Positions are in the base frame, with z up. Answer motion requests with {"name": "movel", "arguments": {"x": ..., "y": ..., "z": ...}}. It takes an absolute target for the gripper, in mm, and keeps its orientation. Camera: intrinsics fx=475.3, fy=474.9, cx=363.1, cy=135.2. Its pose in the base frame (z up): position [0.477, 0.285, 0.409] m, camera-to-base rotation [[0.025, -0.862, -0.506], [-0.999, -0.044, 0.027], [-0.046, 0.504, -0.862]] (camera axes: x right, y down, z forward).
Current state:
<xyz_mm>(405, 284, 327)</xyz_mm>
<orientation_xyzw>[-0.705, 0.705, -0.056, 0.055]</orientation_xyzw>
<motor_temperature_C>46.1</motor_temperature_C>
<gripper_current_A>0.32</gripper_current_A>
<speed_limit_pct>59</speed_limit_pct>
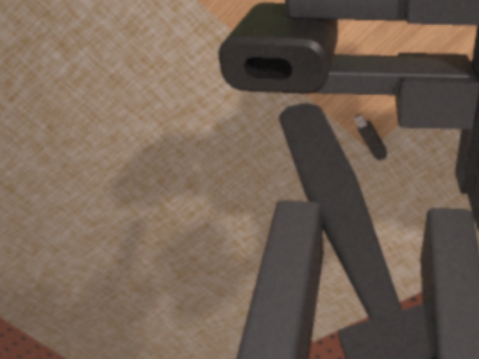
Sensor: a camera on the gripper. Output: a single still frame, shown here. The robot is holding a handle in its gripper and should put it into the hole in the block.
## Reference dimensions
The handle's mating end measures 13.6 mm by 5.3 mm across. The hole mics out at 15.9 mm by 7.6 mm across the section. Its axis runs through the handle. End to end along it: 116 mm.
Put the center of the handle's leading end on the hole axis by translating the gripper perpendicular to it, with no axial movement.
{"name": "movel", "arguments": {"x": 412, "y": 296, "z": 327}}
